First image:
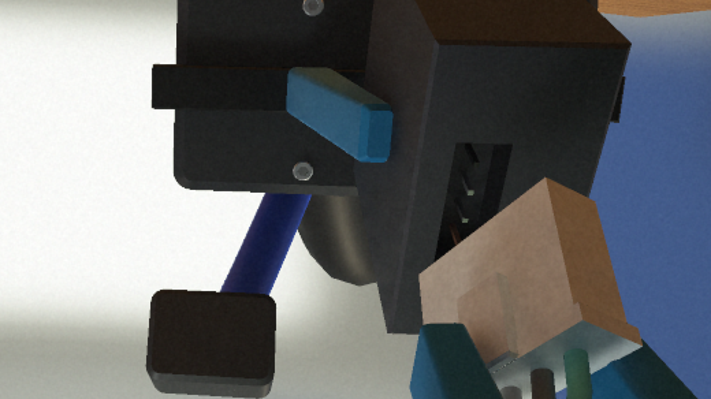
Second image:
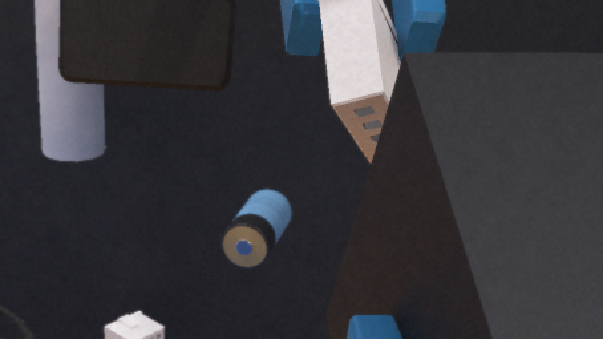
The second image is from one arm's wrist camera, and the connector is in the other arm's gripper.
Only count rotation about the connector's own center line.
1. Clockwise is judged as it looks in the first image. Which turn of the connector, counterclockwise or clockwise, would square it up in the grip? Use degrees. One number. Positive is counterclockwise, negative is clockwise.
26
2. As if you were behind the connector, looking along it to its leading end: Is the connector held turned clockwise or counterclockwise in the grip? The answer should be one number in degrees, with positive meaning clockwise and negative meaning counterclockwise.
26
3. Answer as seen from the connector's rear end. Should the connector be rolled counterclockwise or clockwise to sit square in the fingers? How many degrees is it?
26° counterclockwise
